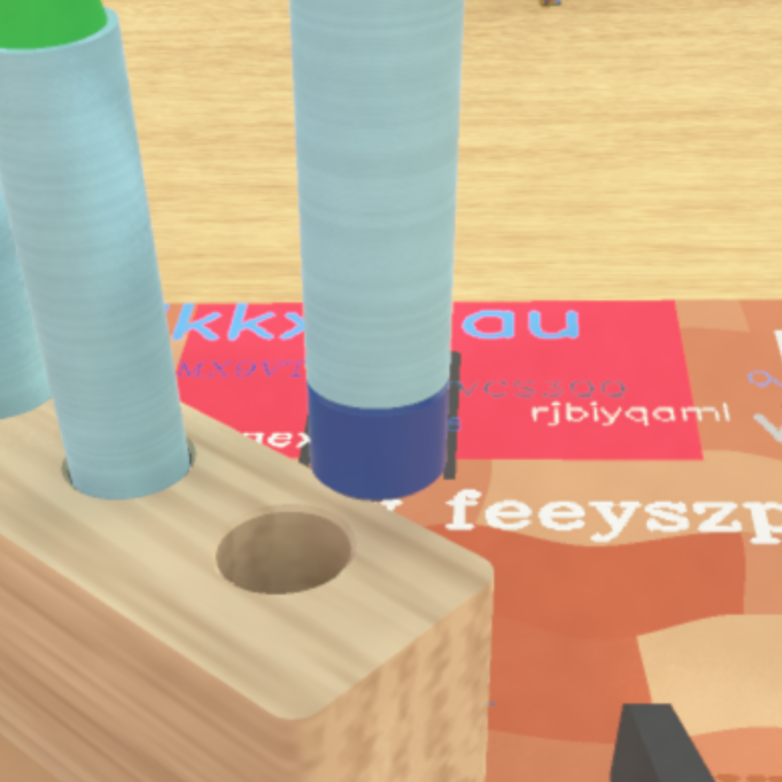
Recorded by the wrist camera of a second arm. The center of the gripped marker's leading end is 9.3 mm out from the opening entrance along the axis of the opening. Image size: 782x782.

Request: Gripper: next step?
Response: Shift the gripped marker 12 mm left and 2 mm to the near side. Then slide it straight in.
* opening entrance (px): (283, 547)
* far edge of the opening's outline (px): (281, 507)
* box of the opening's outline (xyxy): [215, 507, 350, 590]
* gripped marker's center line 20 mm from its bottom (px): (377, 309)
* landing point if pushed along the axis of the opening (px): (380, 530)
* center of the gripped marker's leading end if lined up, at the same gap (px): (276, 484)
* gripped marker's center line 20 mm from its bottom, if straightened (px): (372, 312)
